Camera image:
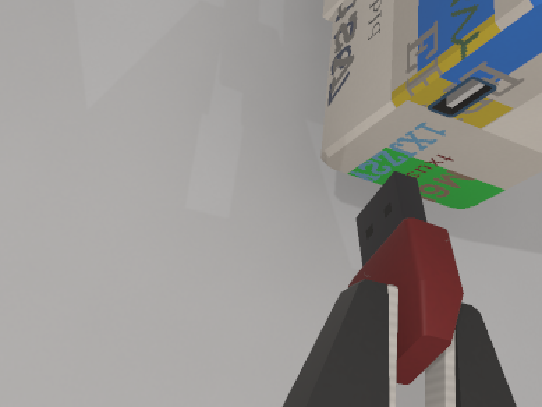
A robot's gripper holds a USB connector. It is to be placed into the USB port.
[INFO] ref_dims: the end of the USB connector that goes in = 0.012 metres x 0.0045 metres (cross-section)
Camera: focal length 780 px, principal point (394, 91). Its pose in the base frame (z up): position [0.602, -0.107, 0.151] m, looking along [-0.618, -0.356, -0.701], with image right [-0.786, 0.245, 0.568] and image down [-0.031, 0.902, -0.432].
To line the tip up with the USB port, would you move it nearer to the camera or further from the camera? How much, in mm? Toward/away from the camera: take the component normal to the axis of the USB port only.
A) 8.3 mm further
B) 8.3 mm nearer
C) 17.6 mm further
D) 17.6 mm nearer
A
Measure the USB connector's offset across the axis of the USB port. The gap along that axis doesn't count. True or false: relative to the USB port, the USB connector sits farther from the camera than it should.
False
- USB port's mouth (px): (461, 98)
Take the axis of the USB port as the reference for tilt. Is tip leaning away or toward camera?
away
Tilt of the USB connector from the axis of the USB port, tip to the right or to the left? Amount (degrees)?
10° left
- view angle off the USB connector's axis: 47°
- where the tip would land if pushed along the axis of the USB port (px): (390, 72)
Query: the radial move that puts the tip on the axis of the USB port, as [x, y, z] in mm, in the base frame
[-14.4, 5.1, 1.0]
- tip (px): (385, 198)
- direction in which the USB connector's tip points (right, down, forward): [-0.14, -0.62, 0.77]
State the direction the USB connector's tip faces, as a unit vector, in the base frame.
[-0.35, -0.87, -0.35]
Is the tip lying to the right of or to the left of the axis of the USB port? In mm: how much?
12.9 mm left
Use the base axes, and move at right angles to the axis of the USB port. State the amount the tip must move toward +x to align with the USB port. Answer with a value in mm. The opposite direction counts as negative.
-14.4
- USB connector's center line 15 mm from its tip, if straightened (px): (382, 289)
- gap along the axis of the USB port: 24.4 mm
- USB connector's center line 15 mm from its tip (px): (399, 273)
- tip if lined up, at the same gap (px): (464, 220)
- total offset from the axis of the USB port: 15.3 mm
